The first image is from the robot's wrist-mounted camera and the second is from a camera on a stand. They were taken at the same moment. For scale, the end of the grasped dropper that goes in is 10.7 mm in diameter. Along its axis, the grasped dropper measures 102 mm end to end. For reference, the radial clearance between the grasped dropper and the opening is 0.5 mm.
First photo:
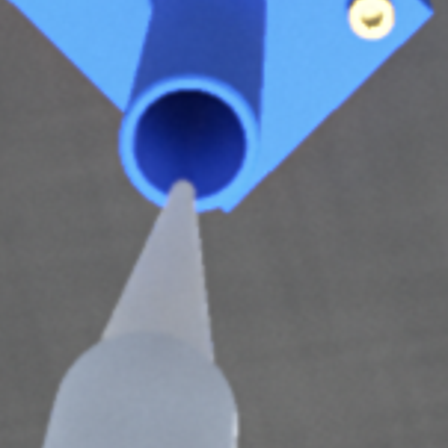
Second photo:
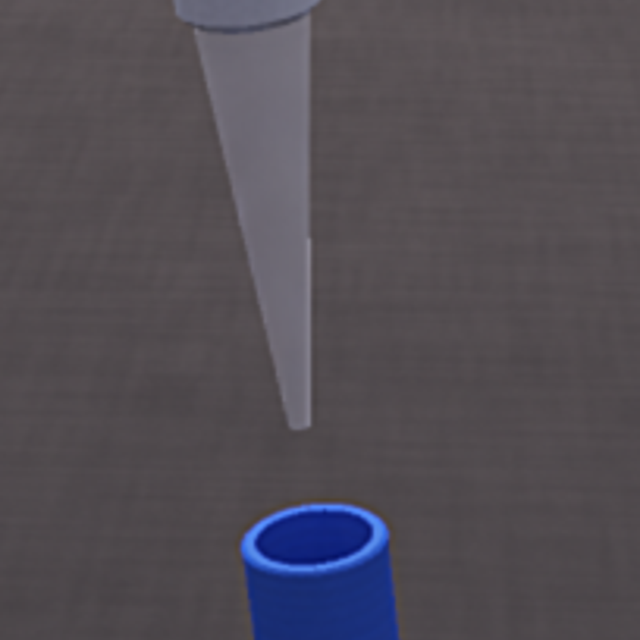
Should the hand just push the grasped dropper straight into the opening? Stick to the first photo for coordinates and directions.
Yes. It's lined up and straight, so push it straight in.
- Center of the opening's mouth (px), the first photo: [189, 144]
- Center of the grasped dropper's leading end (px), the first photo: [182, 192]
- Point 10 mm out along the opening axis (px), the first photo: [183, 182]
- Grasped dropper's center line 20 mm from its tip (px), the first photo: [167, 283]
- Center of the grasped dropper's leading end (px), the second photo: [299, 424]
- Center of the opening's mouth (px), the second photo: [314, 537]
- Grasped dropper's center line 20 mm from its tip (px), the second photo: [276, 233]
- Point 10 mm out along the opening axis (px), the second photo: [302, 445]
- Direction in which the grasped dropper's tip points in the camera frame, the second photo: [0.12, 0.91, 0.40]
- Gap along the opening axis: 12 mm
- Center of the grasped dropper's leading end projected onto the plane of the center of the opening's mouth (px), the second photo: [313, 536]
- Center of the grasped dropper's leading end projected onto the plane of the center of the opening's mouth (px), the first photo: [190, 145]
